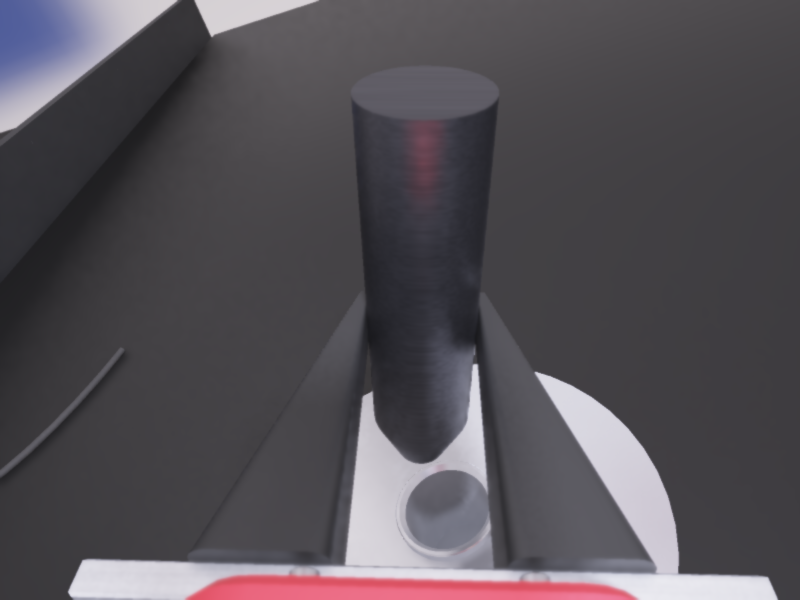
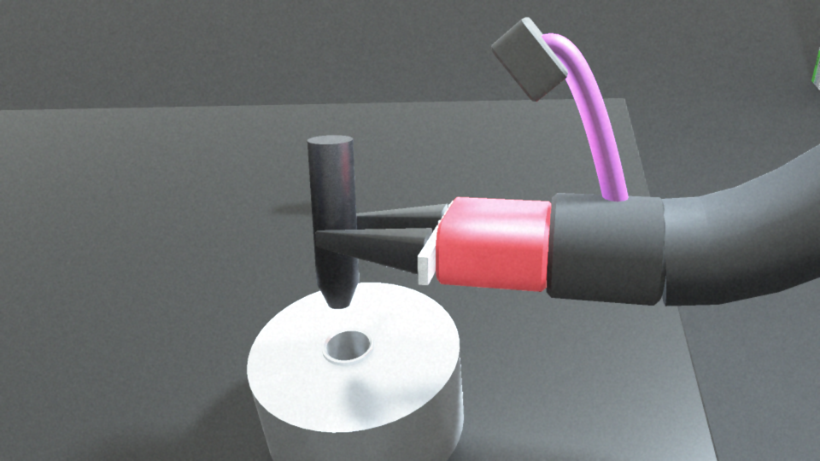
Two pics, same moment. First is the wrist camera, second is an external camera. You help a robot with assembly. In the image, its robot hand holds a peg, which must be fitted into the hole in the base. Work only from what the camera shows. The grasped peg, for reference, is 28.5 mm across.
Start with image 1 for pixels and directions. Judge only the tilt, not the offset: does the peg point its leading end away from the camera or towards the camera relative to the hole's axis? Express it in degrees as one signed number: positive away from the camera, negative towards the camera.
+6
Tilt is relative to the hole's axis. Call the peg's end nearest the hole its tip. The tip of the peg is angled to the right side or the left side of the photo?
It is angled to the left side.
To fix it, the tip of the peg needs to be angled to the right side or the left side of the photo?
It needs to be angled to the right side.
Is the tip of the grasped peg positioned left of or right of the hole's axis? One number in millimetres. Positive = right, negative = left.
+0.4
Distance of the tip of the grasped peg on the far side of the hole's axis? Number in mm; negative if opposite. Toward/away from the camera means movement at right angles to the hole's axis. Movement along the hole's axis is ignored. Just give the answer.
+1.0
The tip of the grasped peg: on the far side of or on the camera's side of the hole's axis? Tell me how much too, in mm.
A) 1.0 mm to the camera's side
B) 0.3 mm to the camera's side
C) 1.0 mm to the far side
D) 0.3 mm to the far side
C
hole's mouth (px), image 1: (445, 504)
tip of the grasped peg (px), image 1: (420, 443)
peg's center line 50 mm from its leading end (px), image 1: (422, 329)
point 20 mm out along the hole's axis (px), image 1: (431, 473)
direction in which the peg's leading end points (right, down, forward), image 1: [0.01, 0.76, 0.65]
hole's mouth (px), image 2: (347, 343)
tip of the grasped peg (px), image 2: (339, 304)
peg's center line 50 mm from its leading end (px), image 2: (335, 234)
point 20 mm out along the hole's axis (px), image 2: (343, 321)
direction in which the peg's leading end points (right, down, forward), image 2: [0.02, 0.95, 0.32]
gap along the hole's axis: 35.0 mm
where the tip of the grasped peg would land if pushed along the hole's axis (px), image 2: (346, 343)
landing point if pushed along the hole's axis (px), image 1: (445, 501)
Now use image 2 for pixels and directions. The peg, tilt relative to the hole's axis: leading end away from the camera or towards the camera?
towards
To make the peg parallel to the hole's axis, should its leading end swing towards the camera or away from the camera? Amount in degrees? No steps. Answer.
away, 14°
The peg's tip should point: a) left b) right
b
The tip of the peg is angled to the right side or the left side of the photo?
It is angled to the left side.
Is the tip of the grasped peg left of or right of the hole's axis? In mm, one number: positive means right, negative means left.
-1.0
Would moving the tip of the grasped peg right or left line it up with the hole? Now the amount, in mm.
right, 1.0 mm
